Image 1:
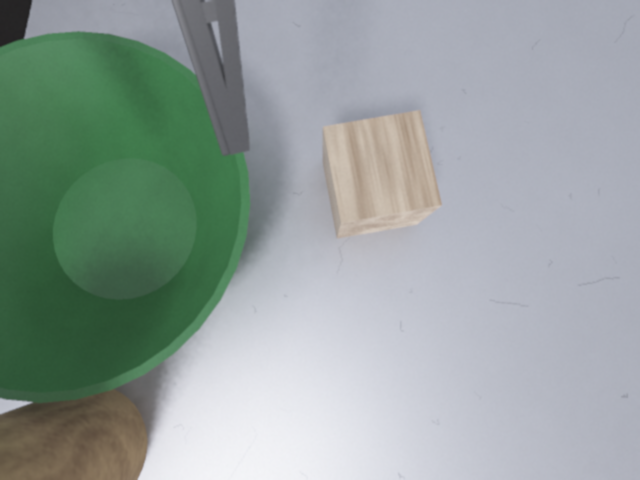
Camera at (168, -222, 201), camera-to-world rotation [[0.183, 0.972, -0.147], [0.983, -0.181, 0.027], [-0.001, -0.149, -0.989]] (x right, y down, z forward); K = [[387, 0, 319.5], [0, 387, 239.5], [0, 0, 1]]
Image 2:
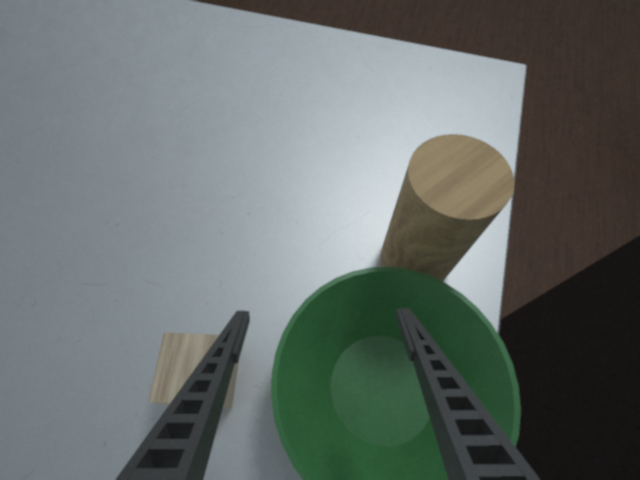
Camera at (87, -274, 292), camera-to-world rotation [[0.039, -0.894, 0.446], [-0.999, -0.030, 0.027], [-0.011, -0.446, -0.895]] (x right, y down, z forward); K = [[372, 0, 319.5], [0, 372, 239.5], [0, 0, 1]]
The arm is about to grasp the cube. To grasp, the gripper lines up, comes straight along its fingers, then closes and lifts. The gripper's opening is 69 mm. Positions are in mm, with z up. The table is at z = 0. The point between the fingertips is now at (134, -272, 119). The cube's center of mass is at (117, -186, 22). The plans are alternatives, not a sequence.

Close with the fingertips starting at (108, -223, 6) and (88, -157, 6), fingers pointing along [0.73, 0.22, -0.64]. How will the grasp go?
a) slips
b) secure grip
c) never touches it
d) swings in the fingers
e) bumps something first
a

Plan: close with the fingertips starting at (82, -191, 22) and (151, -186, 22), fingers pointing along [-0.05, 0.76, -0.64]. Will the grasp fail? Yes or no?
No

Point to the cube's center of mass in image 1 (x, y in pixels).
(374, 180)

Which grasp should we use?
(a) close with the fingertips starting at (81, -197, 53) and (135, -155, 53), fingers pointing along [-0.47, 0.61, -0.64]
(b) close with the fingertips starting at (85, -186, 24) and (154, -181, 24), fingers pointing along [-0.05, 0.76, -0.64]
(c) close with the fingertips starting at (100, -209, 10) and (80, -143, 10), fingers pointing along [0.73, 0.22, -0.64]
(b)

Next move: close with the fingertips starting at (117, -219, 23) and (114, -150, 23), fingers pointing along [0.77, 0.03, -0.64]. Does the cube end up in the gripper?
Yes.

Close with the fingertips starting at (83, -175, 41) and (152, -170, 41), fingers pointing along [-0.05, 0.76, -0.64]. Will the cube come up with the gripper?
Yes

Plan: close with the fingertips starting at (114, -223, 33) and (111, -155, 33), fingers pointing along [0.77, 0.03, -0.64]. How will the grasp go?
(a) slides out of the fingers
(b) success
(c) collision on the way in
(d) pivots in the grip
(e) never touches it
b

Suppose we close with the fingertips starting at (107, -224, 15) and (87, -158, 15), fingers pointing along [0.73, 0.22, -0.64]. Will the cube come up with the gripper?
No.

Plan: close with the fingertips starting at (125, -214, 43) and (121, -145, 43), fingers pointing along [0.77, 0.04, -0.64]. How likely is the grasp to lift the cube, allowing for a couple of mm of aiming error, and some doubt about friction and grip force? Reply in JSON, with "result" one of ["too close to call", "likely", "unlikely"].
{"result": "too close to call"}

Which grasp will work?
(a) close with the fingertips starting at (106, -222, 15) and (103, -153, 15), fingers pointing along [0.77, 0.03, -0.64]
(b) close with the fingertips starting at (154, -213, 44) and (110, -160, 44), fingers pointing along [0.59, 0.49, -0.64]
(a)

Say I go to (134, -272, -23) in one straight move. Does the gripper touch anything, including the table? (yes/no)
yes

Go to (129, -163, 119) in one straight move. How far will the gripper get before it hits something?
All the way

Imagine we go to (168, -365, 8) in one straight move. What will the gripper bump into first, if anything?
The bowl
